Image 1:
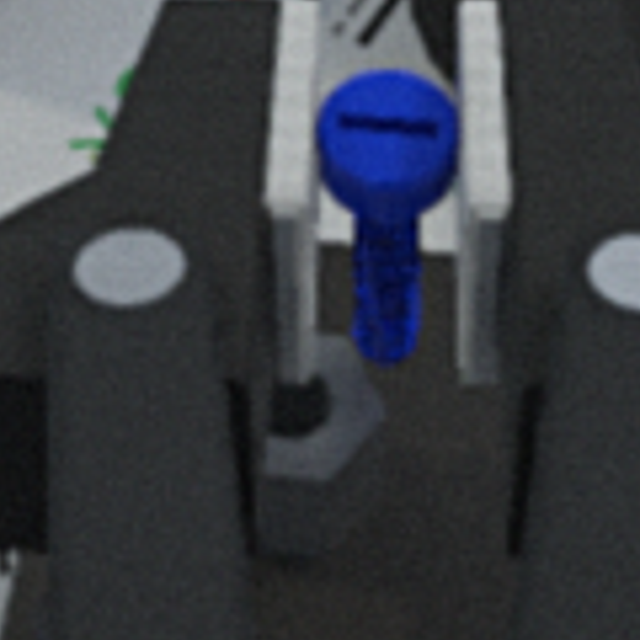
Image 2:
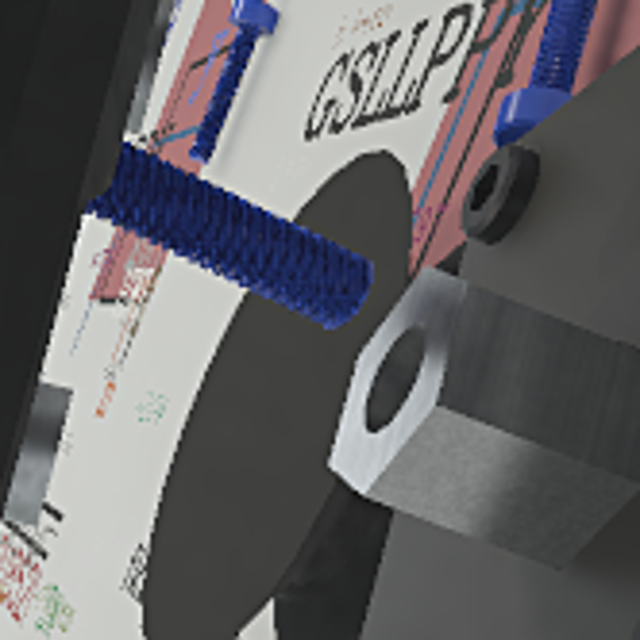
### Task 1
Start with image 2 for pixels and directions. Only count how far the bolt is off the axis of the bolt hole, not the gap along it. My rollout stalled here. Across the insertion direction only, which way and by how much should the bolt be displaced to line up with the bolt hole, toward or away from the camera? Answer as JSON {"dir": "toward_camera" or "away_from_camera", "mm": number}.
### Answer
{"dir": "toward_camera", "mm": 6}

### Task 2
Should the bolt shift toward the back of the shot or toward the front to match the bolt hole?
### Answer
Toward the front

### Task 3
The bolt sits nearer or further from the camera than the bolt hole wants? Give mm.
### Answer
Further, 6 mm.

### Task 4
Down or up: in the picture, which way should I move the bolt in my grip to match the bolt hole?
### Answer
down

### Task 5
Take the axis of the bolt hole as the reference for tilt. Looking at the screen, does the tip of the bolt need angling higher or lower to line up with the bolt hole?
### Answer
Higher

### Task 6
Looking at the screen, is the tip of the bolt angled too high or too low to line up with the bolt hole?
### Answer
Too low

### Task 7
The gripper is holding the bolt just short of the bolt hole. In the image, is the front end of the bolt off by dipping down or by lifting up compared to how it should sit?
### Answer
down

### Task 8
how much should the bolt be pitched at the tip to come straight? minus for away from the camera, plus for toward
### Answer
+8°

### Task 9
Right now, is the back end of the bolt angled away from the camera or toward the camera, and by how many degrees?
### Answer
Toward the camera, 8 degrees
